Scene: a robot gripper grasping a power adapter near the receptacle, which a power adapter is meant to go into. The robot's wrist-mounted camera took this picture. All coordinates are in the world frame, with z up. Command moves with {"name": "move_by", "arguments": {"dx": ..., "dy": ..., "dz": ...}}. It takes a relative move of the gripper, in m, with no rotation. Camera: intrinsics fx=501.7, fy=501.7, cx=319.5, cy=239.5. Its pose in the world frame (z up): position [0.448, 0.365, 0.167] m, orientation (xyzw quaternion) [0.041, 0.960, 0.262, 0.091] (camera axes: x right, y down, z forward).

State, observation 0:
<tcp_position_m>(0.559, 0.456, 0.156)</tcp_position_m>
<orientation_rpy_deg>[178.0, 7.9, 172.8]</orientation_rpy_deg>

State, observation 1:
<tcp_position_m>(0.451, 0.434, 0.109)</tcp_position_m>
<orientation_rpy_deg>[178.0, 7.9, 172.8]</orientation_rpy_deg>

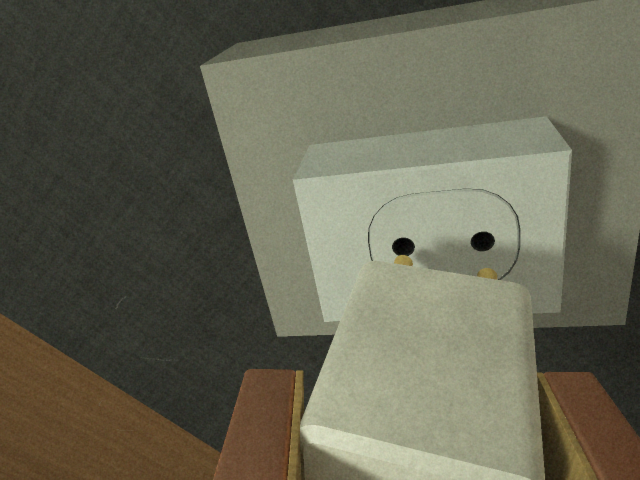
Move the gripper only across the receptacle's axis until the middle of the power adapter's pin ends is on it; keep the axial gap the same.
{"name": "move_by", "arguments": {"dx": 0.000, "dy": -0.001, "dz": 0.000}}

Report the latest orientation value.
[178.0, 7.9, 172.8]
